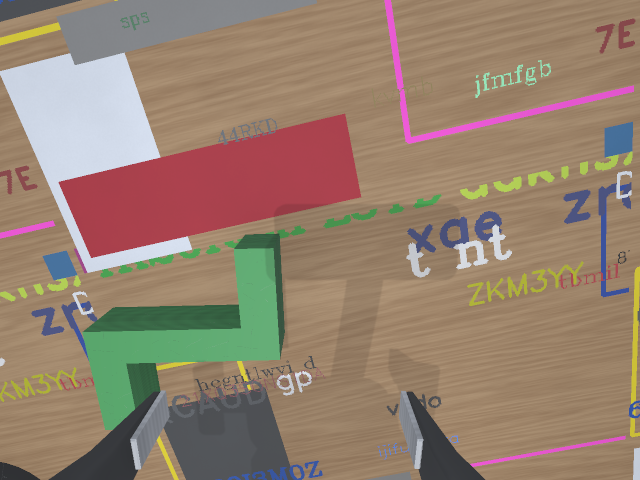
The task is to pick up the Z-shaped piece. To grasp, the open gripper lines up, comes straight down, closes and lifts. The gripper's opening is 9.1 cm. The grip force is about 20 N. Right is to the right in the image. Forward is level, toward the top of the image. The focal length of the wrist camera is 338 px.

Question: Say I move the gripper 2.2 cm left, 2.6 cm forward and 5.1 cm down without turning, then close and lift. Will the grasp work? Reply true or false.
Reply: true

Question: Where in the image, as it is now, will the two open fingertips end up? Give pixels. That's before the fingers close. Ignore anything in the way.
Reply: (161, 289) and (338, 290)

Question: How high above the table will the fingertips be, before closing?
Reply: 1.9 cm

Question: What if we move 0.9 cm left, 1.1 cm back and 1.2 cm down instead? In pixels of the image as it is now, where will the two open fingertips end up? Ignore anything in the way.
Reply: (162, 404) and (371, 404)

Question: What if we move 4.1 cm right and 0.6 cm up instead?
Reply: (270, 414) and (511, 414)

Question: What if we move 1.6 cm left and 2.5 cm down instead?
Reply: (157, 364) and (353, 364)
